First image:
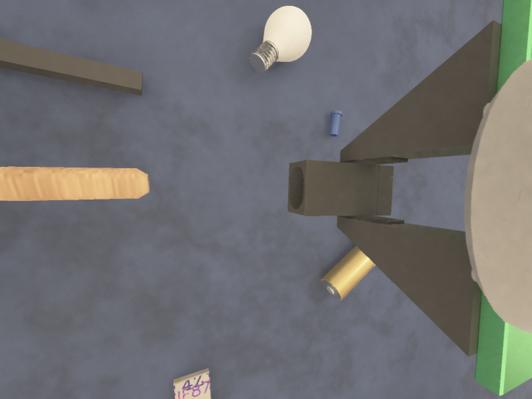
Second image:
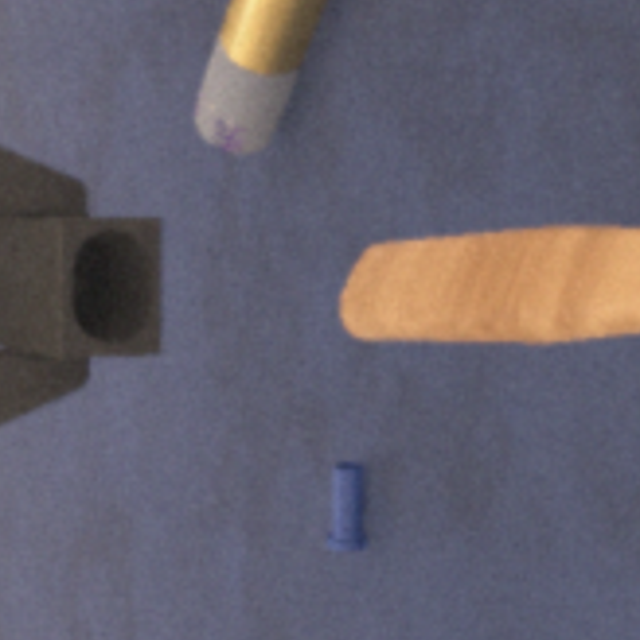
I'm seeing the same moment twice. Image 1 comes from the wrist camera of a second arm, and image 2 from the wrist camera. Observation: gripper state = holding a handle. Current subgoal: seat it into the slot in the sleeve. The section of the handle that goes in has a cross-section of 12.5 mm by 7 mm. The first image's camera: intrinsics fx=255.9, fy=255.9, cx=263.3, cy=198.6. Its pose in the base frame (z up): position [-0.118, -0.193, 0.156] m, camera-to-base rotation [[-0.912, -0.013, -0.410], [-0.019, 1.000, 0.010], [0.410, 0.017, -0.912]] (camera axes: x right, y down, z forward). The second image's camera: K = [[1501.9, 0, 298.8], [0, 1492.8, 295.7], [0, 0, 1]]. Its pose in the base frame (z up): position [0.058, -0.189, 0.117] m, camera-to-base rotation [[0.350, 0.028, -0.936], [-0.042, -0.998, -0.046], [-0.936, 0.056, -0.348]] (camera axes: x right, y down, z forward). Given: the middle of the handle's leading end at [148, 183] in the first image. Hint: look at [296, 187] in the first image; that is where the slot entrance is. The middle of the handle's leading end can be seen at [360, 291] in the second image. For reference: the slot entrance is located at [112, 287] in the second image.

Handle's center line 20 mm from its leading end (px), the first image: [90, 183]
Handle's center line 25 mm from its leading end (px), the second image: [463, 287]
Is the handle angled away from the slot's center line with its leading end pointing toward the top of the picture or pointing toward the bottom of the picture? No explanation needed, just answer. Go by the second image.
Down
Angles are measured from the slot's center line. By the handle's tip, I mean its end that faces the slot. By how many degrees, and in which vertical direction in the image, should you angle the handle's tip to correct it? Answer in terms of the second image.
2° up
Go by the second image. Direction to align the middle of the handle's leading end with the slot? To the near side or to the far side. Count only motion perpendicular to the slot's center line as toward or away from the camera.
Near side
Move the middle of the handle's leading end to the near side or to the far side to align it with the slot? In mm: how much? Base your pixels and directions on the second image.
Near side, 13 mm
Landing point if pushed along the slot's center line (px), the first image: [283, 187]
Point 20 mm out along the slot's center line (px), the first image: [251, 186]
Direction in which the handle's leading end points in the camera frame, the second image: [-0.43, 0.02, 0.90]
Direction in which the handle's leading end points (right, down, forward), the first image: [0.94, -0.02, 0.33]
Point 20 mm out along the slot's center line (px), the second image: [155, 289]
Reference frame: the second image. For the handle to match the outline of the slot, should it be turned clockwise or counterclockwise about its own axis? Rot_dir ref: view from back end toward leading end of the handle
Counterclockwise
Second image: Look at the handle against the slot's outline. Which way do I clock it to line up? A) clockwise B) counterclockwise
B
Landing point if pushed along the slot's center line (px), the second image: [191, 284]
